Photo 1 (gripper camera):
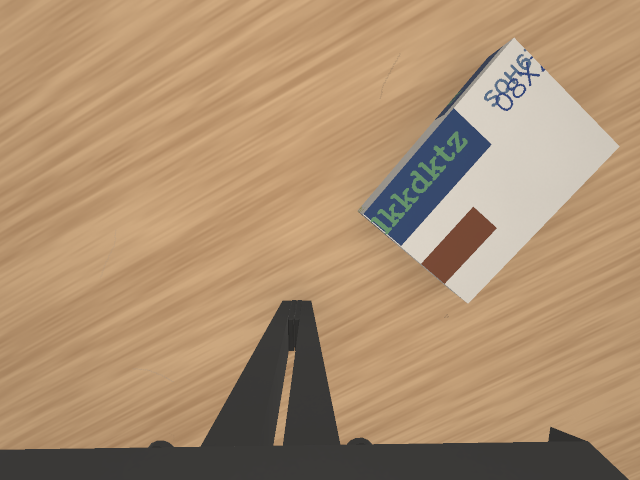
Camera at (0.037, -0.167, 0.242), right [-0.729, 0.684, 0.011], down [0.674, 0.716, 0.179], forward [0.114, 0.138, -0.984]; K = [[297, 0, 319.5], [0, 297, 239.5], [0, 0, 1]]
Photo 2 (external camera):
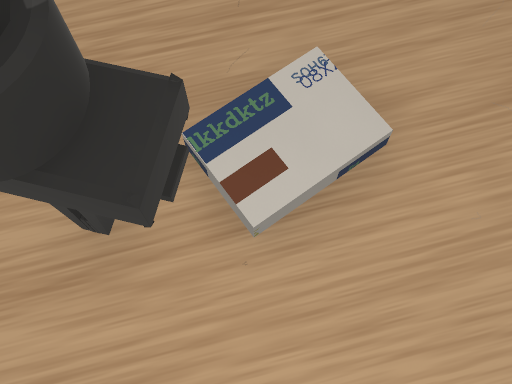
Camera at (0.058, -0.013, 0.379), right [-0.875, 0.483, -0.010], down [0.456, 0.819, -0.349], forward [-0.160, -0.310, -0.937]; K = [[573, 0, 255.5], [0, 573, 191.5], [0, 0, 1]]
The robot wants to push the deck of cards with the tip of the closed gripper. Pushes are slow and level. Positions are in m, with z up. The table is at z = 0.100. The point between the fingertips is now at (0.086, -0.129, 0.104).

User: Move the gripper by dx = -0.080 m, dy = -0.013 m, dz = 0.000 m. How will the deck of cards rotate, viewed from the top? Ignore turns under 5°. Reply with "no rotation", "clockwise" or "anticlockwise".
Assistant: clockwise

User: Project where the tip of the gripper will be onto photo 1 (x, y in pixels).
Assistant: (405, 180)

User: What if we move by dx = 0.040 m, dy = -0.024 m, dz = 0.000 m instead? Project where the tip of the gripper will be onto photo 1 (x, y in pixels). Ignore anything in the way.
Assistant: (205, 333)

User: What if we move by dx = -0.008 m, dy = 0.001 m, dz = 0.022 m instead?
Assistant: (309, 325)
